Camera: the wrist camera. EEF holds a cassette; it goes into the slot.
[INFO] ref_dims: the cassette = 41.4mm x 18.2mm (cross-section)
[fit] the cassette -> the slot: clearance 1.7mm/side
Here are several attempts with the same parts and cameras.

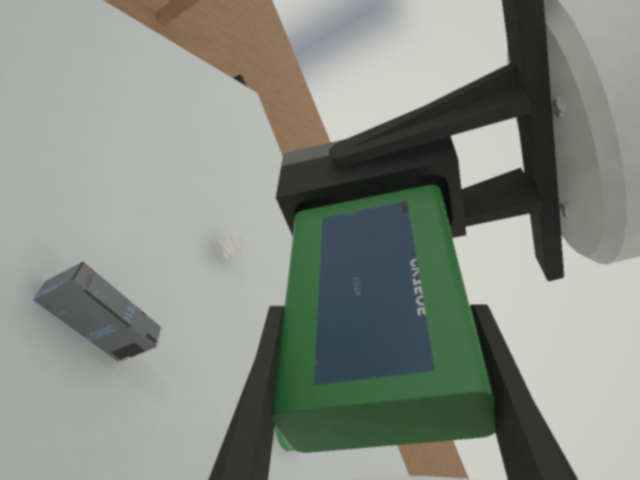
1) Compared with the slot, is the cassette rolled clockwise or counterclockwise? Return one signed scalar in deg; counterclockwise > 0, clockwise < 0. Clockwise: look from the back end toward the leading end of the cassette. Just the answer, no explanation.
0
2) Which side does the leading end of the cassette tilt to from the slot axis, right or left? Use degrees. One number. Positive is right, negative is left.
0
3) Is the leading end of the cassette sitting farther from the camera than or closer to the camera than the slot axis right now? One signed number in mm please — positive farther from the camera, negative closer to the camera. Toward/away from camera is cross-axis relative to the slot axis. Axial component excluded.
-0.8
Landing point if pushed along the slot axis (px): (369, 215)

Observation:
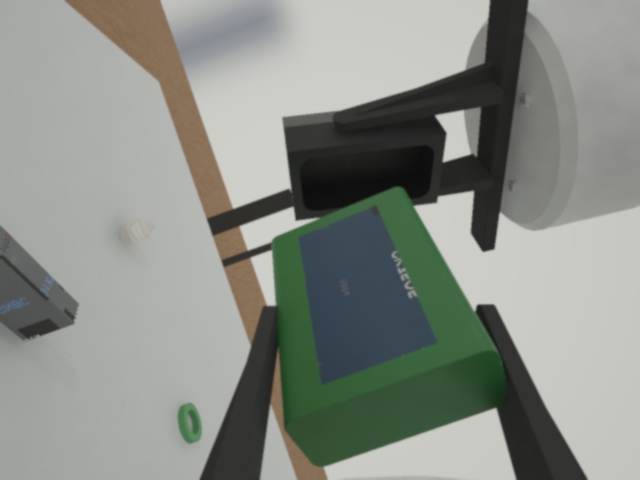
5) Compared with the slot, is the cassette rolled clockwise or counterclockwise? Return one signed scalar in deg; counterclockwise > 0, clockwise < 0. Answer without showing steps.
+18
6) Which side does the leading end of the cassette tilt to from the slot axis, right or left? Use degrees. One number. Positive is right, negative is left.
-2
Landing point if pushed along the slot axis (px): (332, 185)

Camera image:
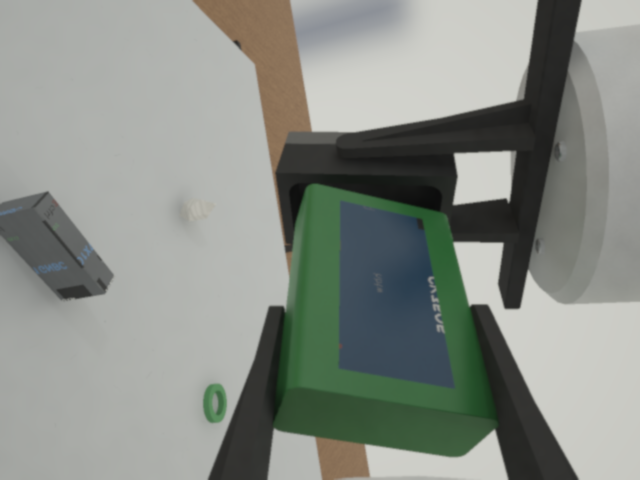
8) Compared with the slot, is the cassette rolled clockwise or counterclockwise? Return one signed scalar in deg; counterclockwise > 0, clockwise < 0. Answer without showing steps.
-18
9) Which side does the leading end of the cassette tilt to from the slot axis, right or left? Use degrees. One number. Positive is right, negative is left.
-5
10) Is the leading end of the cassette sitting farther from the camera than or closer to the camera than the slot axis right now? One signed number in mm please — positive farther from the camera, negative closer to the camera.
-2.1
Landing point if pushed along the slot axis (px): (371, 208)

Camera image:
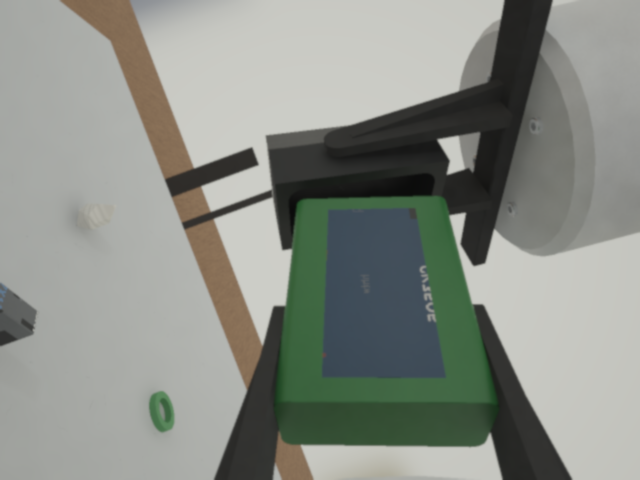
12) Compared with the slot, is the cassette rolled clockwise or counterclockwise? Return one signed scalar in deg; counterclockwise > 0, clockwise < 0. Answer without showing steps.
+2
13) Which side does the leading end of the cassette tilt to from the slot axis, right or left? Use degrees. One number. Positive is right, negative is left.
+11
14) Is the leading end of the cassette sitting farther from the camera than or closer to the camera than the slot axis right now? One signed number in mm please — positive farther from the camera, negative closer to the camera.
-2.9
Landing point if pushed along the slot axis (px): (362, 200)

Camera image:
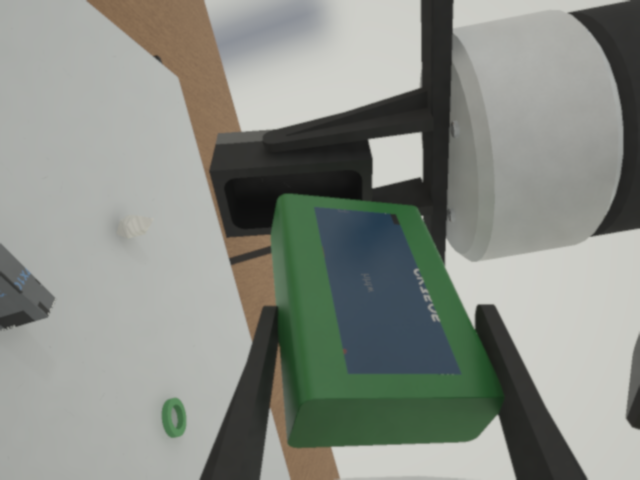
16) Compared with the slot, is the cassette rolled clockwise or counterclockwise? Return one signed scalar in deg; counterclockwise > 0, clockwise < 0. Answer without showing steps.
-15
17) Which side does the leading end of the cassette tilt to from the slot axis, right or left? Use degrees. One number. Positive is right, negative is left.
-5
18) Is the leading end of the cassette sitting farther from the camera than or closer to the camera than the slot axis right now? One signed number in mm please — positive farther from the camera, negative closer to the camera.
-6.4
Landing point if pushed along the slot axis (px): (339, 182)

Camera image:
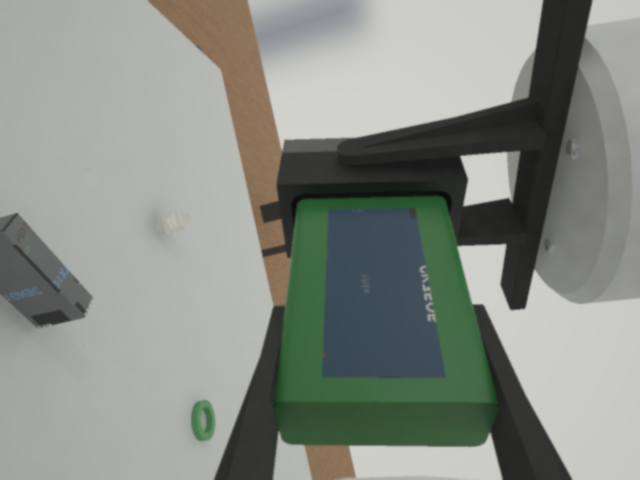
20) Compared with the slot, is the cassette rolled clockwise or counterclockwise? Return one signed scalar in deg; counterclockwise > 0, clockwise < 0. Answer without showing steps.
0
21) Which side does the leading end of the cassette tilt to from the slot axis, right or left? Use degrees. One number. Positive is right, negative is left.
0
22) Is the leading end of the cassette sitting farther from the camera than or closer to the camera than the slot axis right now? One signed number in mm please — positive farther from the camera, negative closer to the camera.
0.0
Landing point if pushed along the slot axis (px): (370, 222)

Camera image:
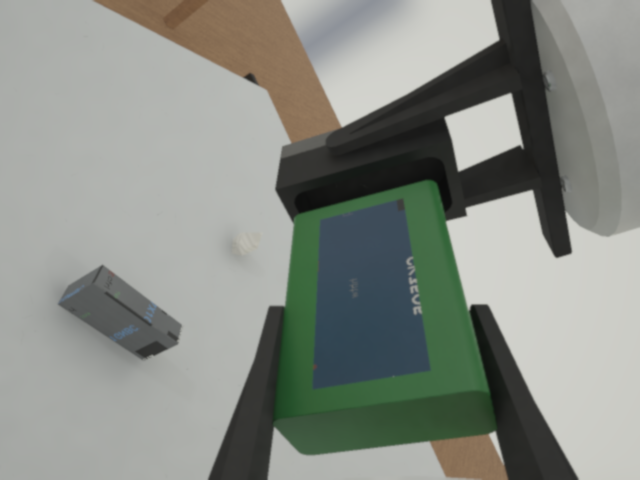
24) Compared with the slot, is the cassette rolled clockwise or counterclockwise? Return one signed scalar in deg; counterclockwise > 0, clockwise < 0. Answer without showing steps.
0
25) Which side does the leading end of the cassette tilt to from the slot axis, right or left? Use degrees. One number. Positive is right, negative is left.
0
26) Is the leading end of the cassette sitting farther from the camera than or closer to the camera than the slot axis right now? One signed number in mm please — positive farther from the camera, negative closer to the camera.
+0.6
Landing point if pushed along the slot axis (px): (368, 205)

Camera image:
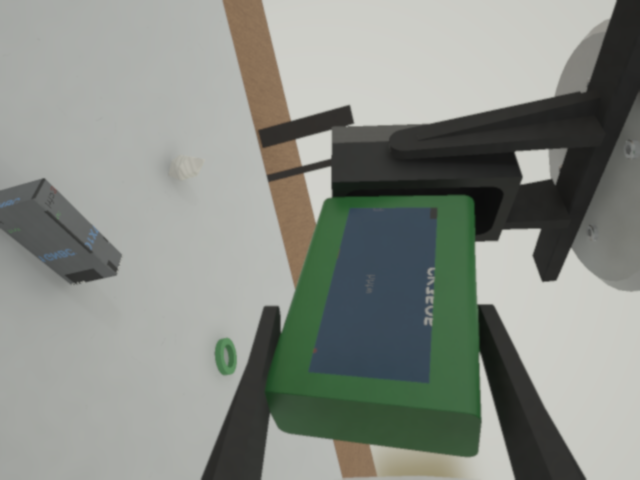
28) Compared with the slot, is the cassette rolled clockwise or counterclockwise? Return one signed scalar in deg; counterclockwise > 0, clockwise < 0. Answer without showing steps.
+8
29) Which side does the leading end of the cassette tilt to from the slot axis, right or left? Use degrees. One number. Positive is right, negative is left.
+8
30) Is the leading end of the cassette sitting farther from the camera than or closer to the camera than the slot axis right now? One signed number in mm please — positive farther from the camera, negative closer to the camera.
-3.3
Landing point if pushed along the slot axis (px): (395, 209)
